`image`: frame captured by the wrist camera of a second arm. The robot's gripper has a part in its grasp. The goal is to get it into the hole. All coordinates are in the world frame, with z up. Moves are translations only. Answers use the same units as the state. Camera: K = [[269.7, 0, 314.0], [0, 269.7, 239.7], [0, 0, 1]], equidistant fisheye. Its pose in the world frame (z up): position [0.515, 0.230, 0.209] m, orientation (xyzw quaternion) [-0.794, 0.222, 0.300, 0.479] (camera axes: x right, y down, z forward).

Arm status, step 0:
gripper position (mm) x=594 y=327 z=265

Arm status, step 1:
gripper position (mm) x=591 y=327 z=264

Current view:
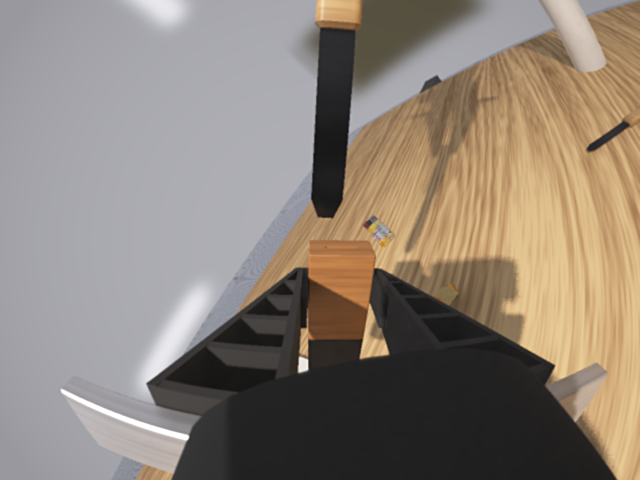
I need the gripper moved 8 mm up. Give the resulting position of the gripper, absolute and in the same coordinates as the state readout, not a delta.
x=591 y=327 z=272

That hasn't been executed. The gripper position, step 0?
x=594 y=327 z=265

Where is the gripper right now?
x=591 y=327 z=264
